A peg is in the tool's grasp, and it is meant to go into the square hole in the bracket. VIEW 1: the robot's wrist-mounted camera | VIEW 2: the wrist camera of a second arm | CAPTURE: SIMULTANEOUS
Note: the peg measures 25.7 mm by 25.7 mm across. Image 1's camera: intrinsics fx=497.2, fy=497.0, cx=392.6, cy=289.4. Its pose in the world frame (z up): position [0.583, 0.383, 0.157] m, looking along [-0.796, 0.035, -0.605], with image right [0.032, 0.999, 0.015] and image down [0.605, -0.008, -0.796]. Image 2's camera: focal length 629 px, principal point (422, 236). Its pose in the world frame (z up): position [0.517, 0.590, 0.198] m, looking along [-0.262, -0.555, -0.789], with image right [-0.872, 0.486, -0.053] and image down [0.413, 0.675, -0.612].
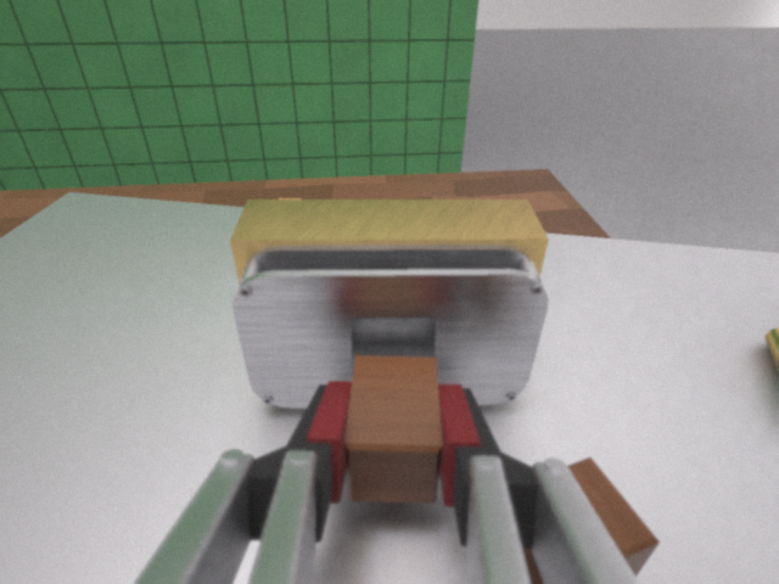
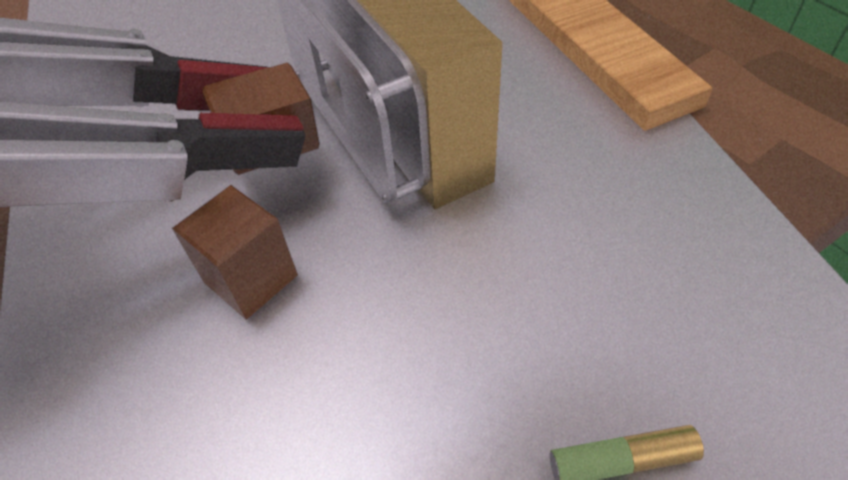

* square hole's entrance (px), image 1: (393, 350)
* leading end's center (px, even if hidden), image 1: (395, 382)
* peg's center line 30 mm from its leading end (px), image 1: (393, 458)
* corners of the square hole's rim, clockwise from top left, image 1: (349, 318), (438, 317), (432, 378), (352, 379)
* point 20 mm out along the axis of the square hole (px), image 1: (395, 394)
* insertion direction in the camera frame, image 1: [-0.03, -0.60, 0.80]
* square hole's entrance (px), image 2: (329, 87)
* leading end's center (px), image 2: (306, 104)
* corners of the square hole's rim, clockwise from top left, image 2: (308, 37), (338, 76), (349, 134), (321, 95)
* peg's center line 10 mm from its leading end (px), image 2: (282, 112)
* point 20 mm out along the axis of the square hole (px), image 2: (283, 104)
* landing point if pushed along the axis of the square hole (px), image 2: (331, 95)
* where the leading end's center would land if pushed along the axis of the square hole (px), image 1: (393, 358)

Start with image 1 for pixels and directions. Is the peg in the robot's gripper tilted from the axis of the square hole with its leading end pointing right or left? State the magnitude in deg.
right, 3.0°

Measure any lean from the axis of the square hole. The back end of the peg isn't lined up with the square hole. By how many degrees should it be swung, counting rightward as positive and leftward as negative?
+3.0°

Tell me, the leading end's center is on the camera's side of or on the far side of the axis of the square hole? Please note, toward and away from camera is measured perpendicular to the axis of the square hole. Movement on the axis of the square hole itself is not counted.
far side

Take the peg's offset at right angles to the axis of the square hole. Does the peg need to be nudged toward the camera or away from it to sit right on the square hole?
Toward it

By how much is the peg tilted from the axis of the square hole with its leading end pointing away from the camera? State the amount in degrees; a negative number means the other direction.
2.5

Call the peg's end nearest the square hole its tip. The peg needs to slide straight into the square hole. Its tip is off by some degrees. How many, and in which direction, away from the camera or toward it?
2.5 degrees, away from the camera.

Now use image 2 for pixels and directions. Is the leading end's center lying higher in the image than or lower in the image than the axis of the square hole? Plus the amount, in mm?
lower, 3.2 mm

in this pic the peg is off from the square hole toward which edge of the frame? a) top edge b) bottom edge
b
